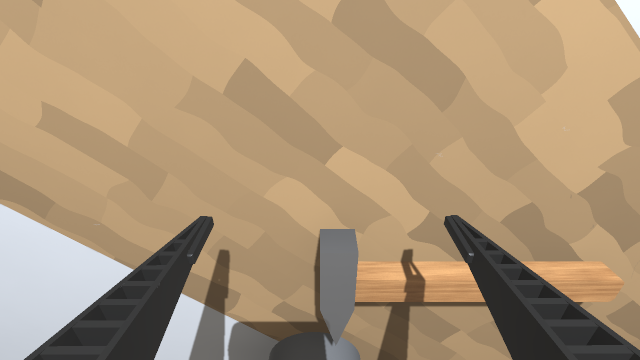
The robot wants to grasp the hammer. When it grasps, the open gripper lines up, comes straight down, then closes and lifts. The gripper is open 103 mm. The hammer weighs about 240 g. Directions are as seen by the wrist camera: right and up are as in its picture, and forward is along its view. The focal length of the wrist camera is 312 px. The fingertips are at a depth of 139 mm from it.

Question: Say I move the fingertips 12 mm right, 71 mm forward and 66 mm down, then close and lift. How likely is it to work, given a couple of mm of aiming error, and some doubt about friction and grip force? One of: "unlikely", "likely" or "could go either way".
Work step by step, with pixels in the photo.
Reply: Open fingertips: (267, 304) and (420, 303)
Their height above the table: 4 mm
Way in: clear.
The fingers overlap it by 16 mm from their tips.
Width at the pads: 13 mm
Once gripped, the pads press on it about 15° from head-on.
Weight: about 240 g
Center of mass: (353, 281), 29 mm horizontally from the middle of where it's gripped
The pads can hold that.
Answer: likely
